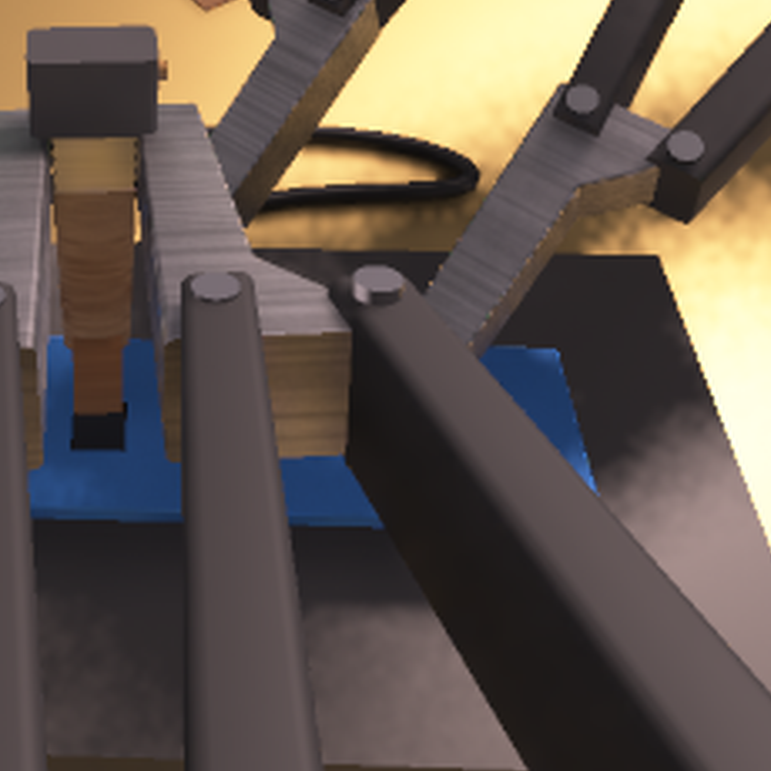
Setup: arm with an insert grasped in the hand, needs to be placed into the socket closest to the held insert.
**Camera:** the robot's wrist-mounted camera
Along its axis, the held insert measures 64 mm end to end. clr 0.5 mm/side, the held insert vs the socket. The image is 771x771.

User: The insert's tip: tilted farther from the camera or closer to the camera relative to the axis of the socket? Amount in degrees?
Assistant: closer, 9°
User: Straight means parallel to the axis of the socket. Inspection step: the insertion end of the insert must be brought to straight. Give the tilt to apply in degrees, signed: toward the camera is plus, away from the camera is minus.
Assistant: -9°
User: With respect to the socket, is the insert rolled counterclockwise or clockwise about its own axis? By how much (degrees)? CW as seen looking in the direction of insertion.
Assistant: counterclockwise, 5°
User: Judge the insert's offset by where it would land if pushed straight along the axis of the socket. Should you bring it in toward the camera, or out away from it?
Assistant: In toward the camera
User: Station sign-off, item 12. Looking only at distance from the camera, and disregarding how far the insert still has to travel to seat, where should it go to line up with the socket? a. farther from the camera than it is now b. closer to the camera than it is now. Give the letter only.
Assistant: b
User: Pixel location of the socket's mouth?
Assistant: (99, 426)
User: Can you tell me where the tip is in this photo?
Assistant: (97, 395)
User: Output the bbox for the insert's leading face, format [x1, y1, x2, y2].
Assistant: [74, 376, 122, 415]
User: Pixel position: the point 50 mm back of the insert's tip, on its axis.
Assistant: (93, 134)
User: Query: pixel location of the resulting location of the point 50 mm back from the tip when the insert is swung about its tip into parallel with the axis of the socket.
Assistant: (86, 177)
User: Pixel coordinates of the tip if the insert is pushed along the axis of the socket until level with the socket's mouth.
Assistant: (97, 398)
